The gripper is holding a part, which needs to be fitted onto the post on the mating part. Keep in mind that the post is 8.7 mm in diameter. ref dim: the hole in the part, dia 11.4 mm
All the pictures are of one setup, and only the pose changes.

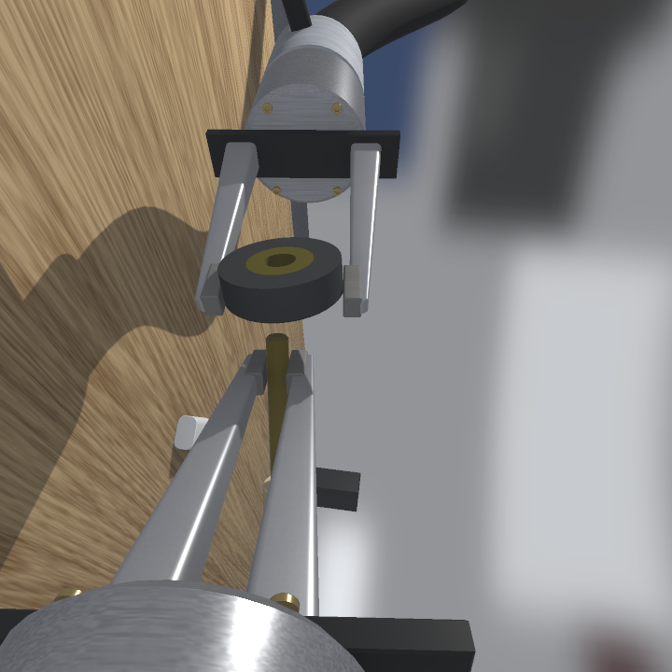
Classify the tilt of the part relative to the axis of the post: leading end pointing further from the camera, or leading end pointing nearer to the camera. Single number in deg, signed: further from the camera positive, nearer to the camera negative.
17

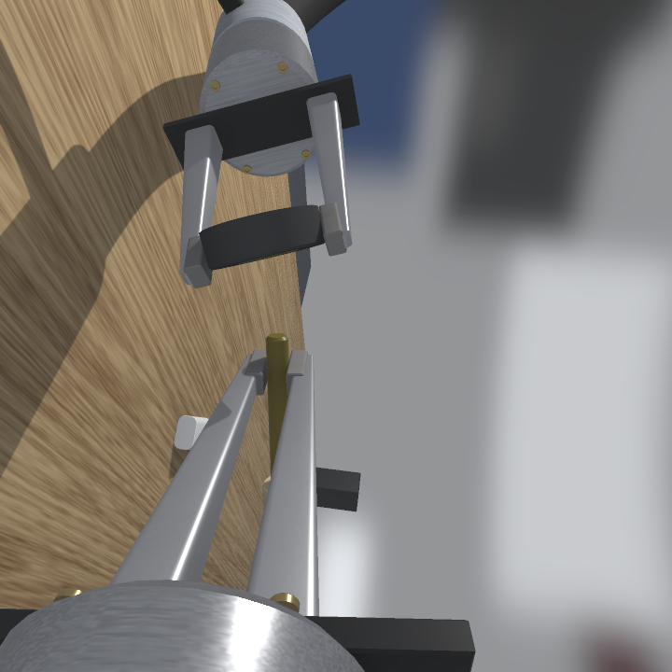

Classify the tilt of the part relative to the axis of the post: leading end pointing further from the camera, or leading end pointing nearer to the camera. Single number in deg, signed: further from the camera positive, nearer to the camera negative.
-8

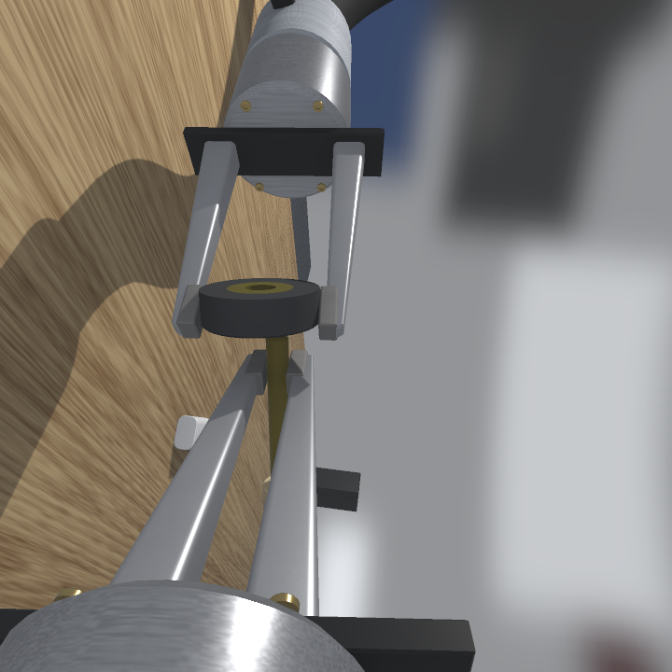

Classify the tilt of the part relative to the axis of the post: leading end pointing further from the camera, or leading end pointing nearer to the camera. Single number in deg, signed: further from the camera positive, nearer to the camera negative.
0

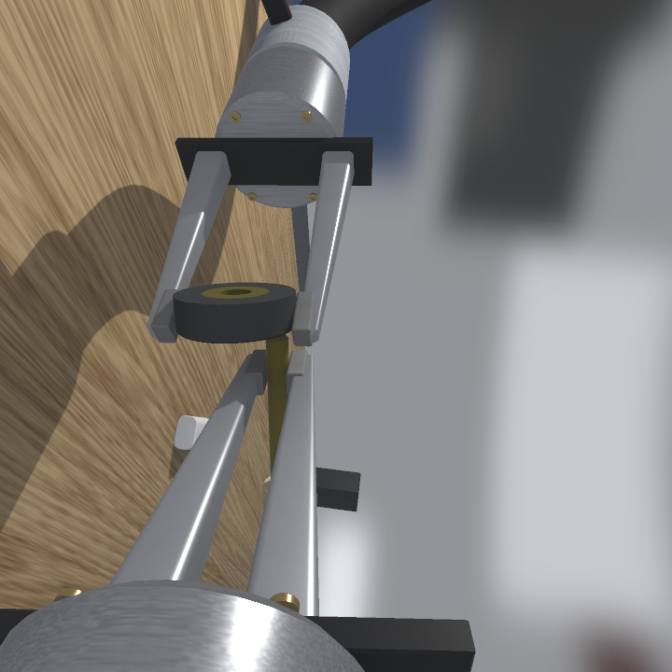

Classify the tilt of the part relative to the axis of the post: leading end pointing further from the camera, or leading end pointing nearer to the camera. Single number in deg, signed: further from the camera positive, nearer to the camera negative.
0

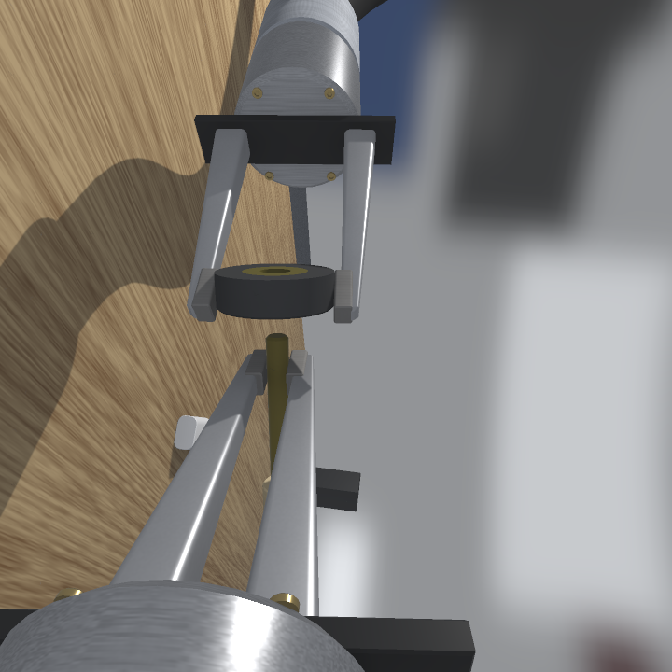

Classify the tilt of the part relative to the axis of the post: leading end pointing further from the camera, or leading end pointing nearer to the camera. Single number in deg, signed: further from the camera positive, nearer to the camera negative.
0

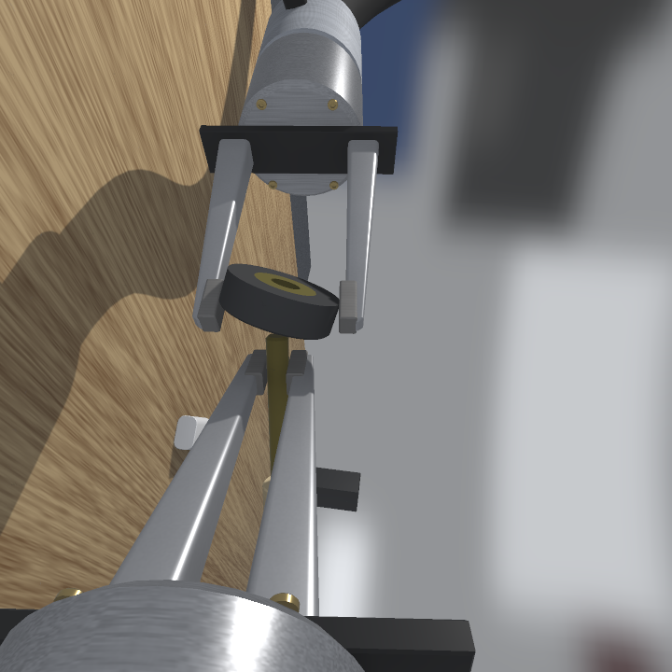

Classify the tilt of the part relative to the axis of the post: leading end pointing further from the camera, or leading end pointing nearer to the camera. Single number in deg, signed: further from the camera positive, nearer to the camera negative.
3

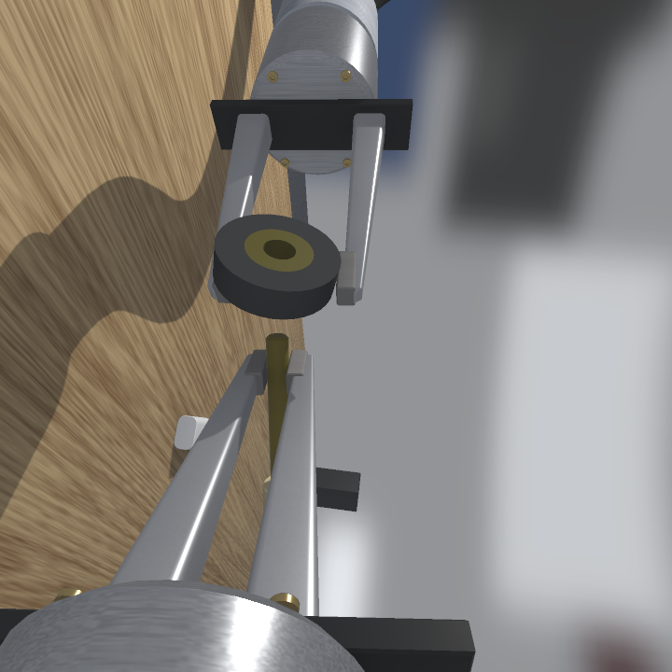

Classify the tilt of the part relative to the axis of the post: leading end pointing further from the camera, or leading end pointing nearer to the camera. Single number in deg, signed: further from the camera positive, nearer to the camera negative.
30

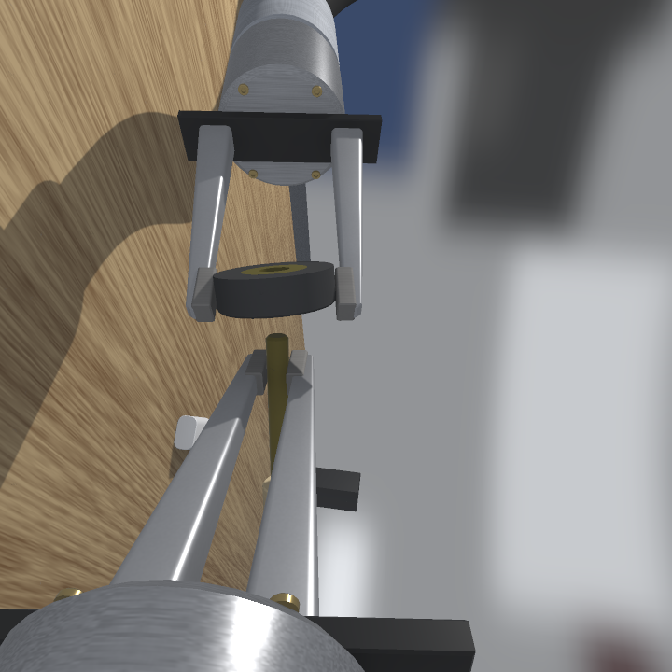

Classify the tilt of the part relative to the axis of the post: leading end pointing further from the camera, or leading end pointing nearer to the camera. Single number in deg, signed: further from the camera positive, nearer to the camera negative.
-1
